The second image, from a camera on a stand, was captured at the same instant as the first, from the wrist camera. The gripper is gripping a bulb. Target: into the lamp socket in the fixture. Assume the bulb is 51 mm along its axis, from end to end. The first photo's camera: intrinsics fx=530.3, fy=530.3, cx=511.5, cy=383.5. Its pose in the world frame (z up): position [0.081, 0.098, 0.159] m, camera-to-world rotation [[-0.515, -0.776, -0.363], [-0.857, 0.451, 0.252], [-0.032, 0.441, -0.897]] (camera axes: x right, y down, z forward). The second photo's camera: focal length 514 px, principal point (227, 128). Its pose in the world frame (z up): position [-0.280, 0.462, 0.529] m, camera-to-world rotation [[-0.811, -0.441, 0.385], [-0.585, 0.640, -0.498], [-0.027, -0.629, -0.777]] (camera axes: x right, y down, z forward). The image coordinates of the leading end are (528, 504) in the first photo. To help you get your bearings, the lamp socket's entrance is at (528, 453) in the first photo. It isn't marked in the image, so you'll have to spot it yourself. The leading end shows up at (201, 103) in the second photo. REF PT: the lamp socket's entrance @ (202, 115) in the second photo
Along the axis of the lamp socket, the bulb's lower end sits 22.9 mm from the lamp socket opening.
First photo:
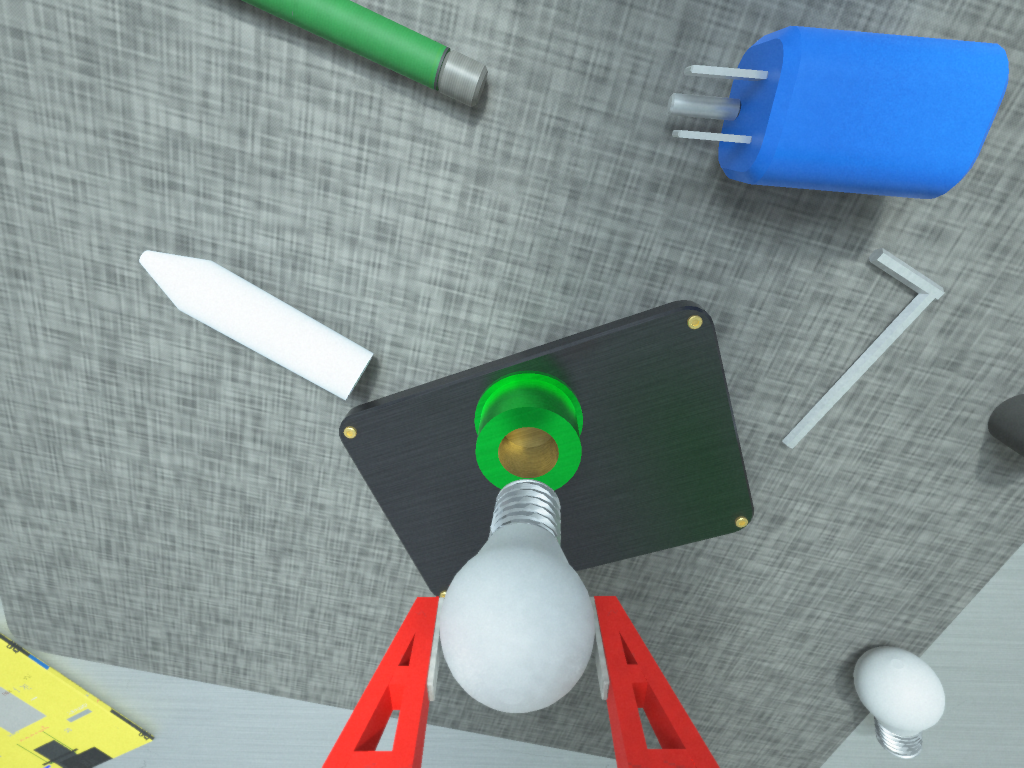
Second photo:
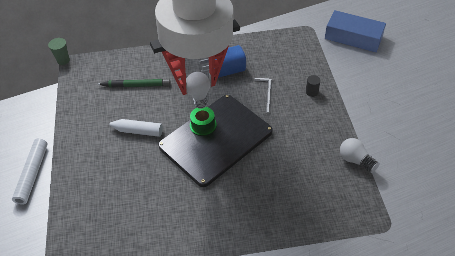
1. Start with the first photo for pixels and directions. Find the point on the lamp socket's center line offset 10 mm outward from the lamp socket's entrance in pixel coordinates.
(528, 473)
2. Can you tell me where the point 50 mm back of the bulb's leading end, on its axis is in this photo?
(510, 692)
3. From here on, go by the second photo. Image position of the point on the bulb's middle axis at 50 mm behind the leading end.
(196, 76)
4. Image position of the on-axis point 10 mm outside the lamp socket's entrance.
(201, 110)
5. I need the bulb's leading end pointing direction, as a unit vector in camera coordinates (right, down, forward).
[0.08, 0.61, 0.79]
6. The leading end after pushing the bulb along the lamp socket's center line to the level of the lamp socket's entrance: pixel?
(202, 115)
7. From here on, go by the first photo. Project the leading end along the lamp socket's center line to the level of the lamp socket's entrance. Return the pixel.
(528, 453)
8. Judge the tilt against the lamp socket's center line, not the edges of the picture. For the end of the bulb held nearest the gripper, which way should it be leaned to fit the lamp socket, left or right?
right
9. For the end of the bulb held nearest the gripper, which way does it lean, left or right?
left
